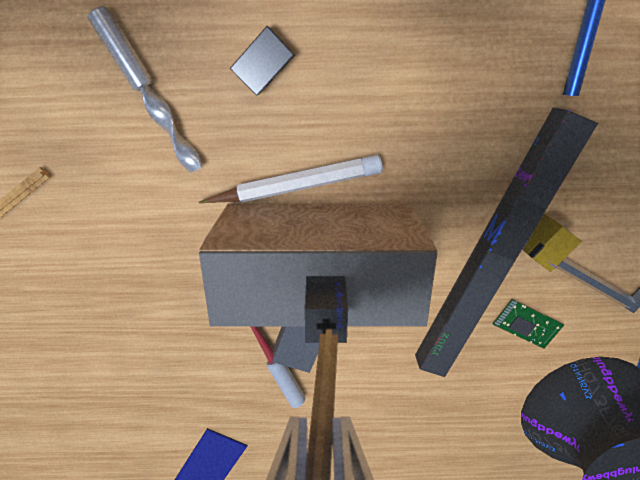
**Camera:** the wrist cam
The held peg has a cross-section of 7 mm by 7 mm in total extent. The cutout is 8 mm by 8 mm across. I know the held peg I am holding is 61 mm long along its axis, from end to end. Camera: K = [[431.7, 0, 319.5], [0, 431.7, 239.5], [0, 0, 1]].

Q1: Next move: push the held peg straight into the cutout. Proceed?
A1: Not yet. Swing the held peg's back end 4° to the right, pivoting on its tip. Move the held peg 1 mm to the left and 2 mm further from the camera. Then push it straight in.
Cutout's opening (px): [326, 326]
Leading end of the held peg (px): [329, 336]
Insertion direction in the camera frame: [0.00, -0.46, 0.89]
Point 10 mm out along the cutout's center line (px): [326, 342]
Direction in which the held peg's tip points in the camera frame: [0.07, -0.47, 0.88]
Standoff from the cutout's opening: 9 mm
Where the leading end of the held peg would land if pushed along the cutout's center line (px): [328, 322]
